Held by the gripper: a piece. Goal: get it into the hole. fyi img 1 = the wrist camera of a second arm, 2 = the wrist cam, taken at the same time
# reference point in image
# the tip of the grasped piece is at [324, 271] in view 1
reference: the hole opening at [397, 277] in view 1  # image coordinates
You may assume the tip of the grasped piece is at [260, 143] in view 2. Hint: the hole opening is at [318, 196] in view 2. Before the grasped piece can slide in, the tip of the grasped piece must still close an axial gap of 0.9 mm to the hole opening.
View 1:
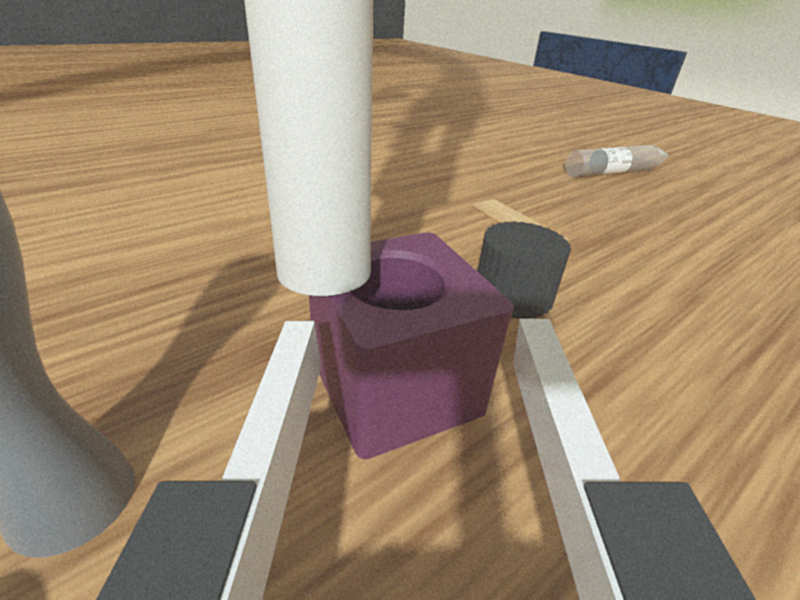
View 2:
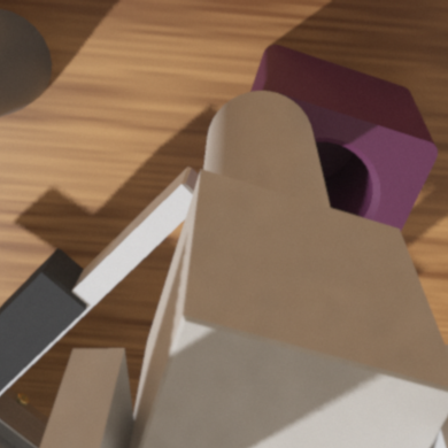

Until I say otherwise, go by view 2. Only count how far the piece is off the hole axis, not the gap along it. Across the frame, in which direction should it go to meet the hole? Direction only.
right
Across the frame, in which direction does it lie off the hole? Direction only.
left
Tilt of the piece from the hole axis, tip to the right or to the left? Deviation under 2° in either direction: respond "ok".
ok
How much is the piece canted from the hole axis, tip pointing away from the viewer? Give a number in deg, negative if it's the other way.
+3
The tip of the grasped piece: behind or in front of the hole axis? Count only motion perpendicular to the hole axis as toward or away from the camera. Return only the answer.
In front
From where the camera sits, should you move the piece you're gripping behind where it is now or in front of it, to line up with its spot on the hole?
Behind
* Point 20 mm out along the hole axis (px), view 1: [400, 222]
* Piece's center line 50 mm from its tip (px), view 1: [315, 107]
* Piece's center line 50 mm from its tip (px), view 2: [264, 216]
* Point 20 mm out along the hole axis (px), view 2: [322, 227]
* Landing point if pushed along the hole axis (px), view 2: [260, 142]
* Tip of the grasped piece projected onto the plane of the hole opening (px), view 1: [324, 273]
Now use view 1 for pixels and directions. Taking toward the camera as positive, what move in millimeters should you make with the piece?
1.6 mm
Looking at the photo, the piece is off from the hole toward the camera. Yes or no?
No
